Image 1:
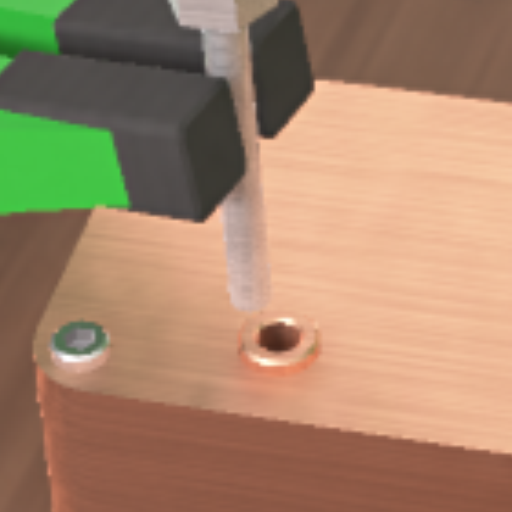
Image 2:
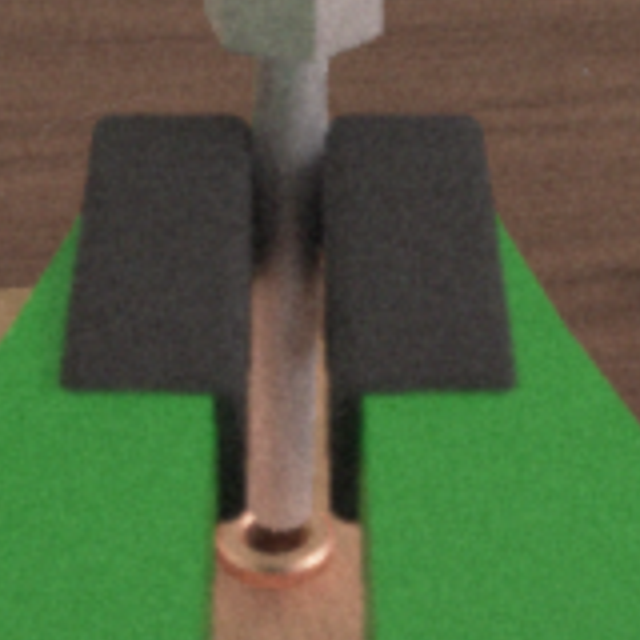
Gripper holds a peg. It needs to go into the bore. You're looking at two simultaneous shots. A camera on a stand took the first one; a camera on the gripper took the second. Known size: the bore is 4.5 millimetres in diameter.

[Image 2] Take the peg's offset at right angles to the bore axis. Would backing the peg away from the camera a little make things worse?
No
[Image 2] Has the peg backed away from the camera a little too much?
No
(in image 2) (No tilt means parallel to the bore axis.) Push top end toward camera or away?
away
